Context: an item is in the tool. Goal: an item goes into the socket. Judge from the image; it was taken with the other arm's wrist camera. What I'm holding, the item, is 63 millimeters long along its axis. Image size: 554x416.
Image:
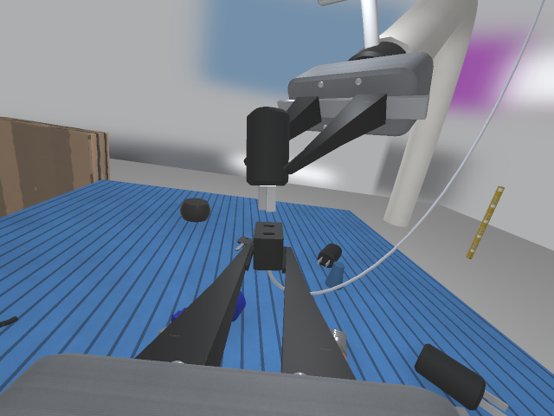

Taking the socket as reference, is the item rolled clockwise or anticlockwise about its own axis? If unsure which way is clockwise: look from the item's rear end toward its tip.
Anticlockwise
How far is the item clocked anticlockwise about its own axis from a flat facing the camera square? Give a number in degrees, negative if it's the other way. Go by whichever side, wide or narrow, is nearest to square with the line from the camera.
24
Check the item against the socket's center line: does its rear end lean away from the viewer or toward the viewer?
Away
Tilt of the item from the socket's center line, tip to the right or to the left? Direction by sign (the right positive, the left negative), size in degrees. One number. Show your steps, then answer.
Tip at (266, 210)
50 mm back along its center line: (267, 134)
If it were straight, that would be at (269, 132)
The difference has a component of 1.6 px to the left
At about 1.6 px/mm, that's 1.6 / 1.6 = 1.0 mm
Its rear end leans asin(1.0 / 50) = 1° that way, so its tip points to the right
So: 1
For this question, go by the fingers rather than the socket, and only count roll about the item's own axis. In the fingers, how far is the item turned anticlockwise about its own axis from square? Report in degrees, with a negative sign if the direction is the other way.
-24
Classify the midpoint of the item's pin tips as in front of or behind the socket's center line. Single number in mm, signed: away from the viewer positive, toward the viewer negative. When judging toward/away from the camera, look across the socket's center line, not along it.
0.1
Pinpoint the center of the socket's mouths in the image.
(268, 229)
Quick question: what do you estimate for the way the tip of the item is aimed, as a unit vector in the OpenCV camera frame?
[-0.02, 1.00, 0.07]
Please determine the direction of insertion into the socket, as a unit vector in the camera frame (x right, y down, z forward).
[-0.04, 0.94, 0.33]
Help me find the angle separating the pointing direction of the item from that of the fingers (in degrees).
56°
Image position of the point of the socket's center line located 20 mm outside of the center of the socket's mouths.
(269, 201)
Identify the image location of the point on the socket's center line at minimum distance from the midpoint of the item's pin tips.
(269, 211)
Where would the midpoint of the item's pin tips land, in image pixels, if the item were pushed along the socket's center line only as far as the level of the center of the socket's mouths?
(265, 229)
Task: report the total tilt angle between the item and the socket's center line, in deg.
15°
